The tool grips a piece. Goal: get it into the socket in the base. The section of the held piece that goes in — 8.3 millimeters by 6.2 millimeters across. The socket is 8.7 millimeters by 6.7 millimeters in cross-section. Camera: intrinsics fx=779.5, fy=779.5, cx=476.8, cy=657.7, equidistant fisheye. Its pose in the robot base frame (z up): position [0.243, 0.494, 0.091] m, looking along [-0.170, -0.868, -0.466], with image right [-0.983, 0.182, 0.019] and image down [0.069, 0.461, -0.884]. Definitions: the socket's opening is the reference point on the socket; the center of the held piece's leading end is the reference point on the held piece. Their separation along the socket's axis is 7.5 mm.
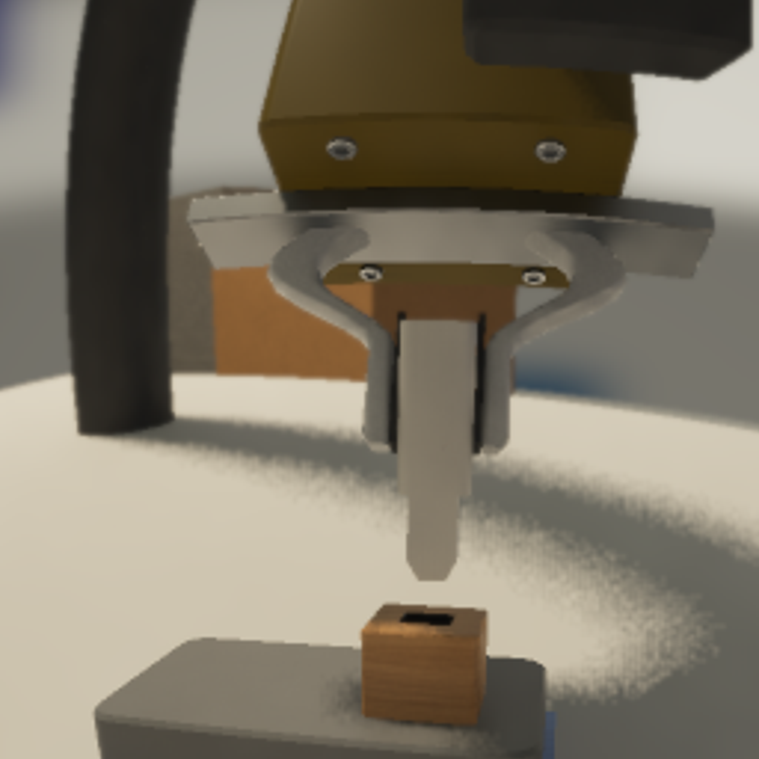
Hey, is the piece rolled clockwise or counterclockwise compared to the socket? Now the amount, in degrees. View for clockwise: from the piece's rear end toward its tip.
Unclear from this view: probably between 9° clockwise and 20° counterclockwise. I'd look again from closer, or from another side.

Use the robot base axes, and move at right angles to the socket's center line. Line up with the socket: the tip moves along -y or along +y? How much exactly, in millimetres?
1 mm -y

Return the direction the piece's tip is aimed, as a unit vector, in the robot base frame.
[0.04, 0.15, -0.99]

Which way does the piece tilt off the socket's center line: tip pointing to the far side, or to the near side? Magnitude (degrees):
0°

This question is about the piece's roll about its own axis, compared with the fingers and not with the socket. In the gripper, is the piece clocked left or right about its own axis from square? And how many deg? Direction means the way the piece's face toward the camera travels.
Can't tell exactly from this view: somewhere between 15° left and 14° right. A closer look or another angle would help.

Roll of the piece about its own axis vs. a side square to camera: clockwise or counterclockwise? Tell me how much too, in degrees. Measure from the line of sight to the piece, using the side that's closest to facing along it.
Hard to tell from this view: probably between 28° clockwise and 1° counterclockwise. I'd look again from closer, or from another side.
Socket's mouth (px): [427, 618]
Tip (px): [432, 578]
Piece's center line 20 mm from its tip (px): [434, 461]
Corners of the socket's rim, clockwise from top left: [406, 612], [454, 615], [449, 625], [399, 622]
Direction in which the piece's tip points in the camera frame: [-0.03, 0.94, 0.33]
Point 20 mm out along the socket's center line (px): [429, 505]
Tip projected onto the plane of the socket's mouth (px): [431, 620]
